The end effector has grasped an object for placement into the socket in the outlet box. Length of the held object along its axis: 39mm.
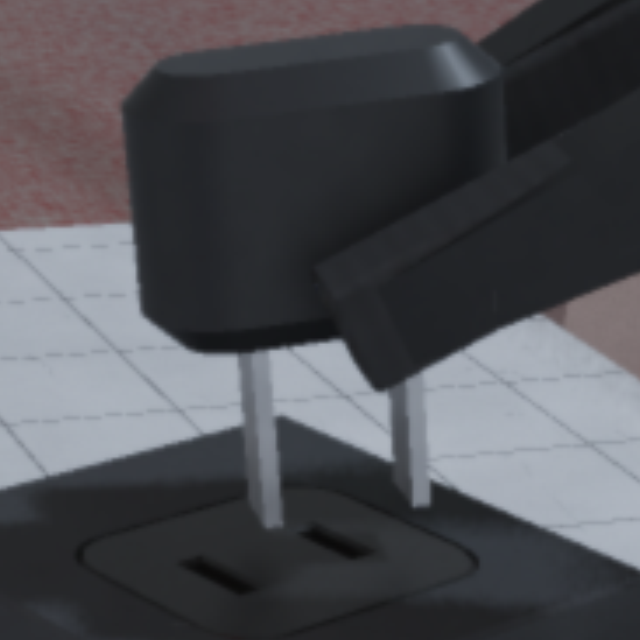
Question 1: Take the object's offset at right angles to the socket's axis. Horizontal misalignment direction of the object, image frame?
right

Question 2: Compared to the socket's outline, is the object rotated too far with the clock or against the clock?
with

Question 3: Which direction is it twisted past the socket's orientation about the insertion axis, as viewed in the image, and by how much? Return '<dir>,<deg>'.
clockwise,30

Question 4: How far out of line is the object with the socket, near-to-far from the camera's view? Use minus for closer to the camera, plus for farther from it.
+3.7 mm

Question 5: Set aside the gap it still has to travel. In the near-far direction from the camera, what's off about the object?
It's too far from the camera.

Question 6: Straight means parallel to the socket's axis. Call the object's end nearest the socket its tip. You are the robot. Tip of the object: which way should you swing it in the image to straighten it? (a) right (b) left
b
